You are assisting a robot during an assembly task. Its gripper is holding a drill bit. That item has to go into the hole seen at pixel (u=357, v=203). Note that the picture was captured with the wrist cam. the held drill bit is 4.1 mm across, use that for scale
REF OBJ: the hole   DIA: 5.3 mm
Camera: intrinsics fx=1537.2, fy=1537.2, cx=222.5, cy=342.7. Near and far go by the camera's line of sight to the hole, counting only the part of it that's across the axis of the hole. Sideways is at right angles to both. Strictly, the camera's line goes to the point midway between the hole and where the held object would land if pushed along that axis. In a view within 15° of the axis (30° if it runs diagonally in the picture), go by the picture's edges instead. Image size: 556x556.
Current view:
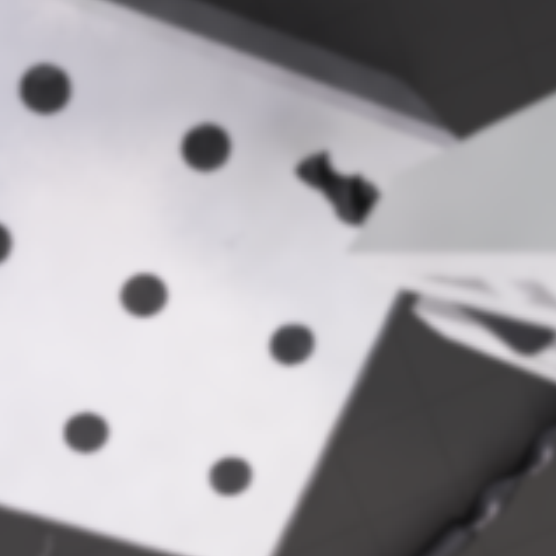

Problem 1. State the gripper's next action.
Tilt the drill bit's back end 8 degrees left, pivoting on its leading end. Shift the drill bit 1.9 mm right and 8.1 mm to the far side. Then slide it straight in.
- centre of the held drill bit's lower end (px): (312, 163)
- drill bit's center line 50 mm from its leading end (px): (514, 316)
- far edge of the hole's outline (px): (369, 222)
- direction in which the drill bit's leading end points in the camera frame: [-0.23, -0.32, 0.92]
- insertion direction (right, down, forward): [-0.13, -0.42, 0.90]
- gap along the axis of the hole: 4.2 mm
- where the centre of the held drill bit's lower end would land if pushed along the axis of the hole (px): (304, 151)
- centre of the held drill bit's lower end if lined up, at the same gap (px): (366, 216)
